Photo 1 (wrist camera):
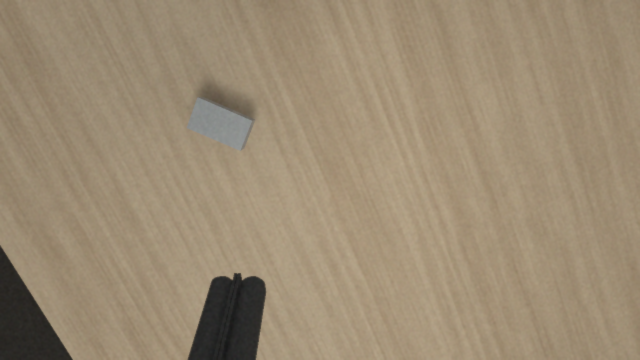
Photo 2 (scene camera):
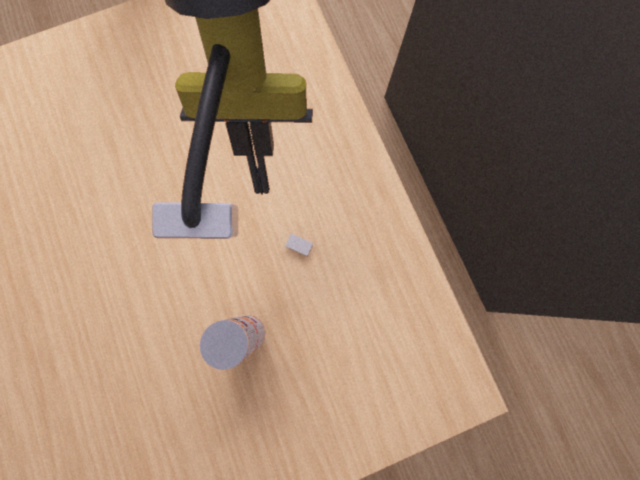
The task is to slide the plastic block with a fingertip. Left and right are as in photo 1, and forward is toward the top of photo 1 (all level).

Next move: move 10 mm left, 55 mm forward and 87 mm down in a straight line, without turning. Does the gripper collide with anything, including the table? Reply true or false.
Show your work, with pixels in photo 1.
Path of the gripper's tip: (239, 284) to (251, 108)
Height above the table: 136 mm to 50 mm
Nothing is in the way.
Answer: false
